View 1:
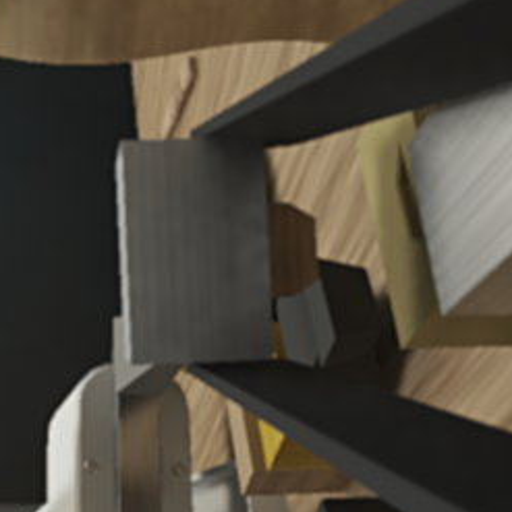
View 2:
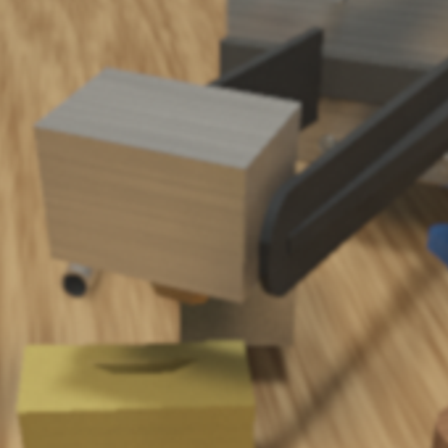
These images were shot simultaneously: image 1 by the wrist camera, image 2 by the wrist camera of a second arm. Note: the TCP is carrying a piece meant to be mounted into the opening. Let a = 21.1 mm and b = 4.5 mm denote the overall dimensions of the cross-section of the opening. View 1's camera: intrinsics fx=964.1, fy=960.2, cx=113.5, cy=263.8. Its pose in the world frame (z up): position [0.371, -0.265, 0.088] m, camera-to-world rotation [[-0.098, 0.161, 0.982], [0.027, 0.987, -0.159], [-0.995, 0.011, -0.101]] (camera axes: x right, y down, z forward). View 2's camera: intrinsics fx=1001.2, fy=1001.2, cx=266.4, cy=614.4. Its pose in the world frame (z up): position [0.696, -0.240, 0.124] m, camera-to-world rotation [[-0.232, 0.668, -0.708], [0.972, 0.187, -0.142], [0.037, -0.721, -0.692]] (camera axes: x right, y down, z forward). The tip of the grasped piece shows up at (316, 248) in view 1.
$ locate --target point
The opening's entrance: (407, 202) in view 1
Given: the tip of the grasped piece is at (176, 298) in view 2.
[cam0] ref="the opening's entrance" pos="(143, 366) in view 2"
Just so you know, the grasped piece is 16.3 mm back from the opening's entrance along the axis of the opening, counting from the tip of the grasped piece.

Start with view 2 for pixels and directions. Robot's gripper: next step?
Tilt the piece's back end 5 deg away from the camera, pivoting on its leading end. Turn it 26 deg counterclockwise, as seen from its back end. Move the piece 7 mm left and 4 mm away from the camera. Then push it straight in.
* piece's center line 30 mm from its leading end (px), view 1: (140, 256)
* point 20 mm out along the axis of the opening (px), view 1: (294, 203)
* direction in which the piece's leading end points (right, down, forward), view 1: [1.00, -0.04, 0.02]
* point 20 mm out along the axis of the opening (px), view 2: (138, 270)
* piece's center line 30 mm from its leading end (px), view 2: (171, 133)
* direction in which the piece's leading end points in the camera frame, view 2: [-0.04, 0.66, 0.75]
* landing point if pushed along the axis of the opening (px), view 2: (178, 375)
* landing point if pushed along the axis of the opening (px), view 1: (407, 248)
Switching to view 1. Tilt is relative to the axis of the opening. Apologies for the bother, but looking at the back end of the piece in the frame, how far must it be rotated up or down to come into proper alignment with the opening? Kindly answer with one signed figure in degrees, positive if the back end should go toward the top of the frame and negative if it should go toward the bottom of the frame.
+2°
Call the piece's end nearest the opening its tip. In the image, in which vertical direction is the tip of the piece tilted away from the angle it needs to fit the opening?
Up
